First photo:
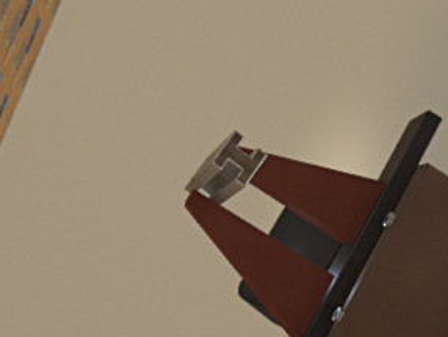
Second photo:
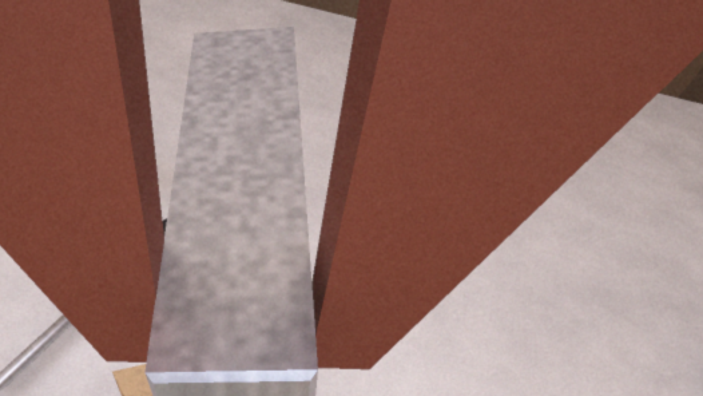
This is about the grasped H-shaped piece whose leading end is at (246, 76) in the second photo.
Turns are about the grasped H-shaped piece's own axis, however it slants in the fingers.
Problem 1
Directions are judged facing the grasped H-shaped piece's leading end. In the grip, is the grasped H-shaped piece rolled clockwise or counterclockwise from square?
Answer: clockwise

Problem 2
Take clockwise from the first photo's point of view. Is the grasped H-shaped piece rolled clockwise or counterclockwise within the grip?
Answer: clockwise

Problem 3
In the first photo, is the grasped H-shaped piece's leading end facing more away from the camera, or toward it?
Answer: toward

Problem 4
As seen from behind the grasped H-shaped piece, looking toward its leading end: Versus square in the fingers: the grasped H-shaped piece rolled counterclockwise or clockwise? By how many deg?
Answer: 5° counterclockwise
